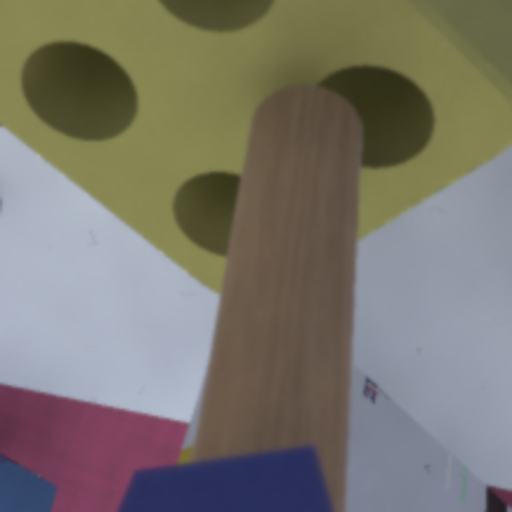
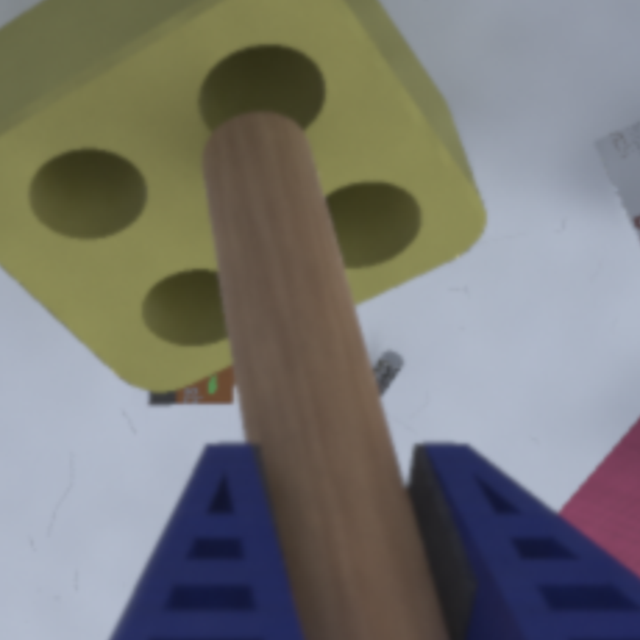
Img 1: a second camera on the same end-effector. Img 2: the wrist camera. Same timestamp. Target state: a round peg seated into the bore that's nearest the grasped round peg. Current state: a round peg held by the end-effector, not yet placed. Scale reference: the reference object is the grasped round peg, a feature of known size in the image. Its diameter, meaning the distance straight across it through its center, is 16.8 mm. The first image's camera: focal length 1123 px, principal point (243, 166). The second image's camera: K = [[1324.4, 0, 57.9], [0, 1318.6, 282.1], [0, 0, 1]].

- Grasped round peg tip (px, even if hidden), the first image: (306, 124)
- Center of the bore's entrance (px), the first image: (369, 118)
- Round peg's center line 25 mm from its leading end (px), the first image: (294, 234)
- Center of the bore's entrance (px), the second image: (261, 97)
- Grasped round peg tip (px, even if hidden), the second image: (254, 152)
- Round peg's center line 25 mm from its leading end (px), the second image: (275, 248)
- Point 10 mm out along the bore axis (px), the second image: (269, 138)
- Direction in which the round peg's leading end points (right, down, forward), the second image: [0.00, -0.62, 0.79]
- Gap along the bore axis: 1.5 mm
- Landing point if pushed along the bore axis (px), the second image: (253, 146)
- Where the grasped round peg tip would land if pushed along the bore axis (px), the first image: (308, 118)
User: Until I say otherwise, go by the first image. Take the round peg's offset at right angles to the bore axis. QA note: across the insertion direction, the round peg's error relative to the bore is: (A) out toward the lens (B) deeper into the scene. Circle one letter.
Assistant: B
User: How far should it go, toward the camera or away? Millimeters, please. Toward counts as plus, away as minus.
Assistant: +2.7 mm
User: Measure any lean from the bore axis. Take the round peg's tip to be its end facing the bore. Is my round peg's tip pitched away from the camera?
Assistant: Yes.
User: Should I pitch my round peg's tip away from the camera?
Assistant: No.
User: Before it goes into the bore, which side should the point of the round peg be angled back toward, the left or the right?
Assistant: It should be angled back toward the right.
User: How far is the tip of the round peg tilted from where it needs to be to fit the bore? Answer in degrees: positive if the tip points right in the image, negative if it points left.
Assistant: -5°
